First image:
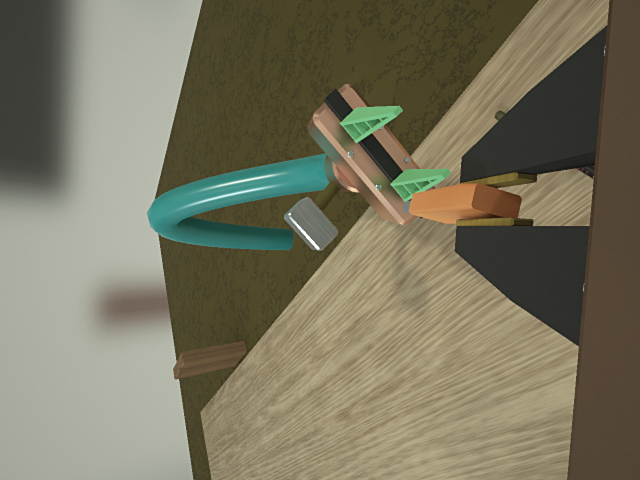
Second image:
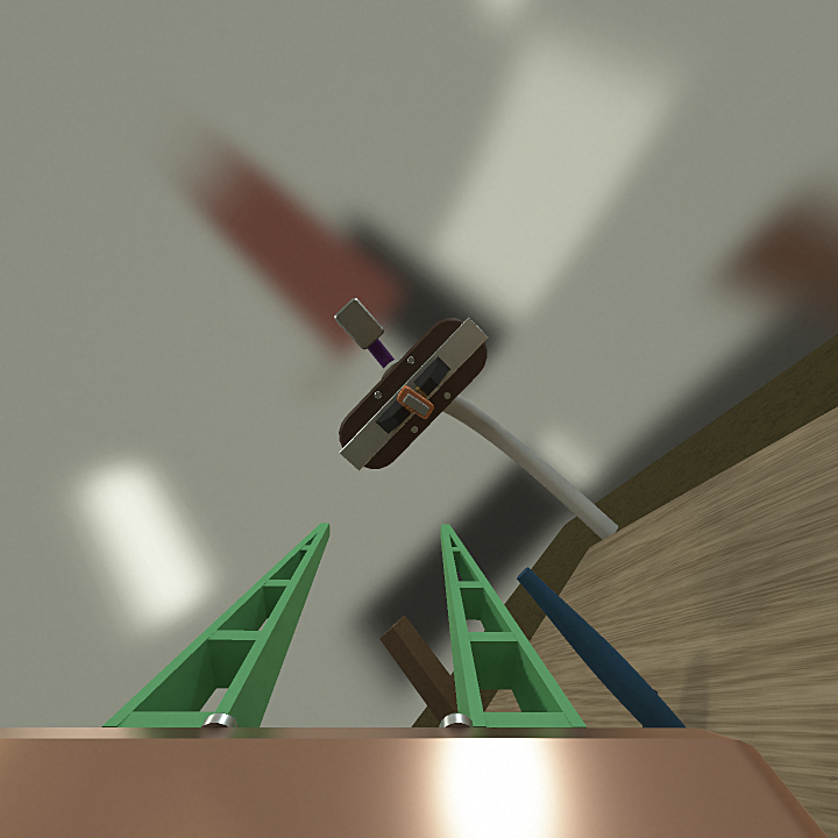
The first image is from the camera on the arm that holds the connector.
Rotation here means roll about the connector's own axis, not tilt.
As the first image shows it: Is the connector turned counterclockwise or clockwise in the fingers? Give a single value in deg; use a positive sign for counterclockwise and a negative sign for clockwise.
-10
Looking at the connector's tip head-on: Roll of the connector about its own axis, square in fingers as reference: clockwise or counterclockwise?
Counterclockwise
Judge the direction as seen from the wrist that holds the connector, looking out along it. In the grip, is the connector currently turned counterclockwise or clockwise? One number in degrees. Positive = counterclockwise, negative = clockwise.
-10
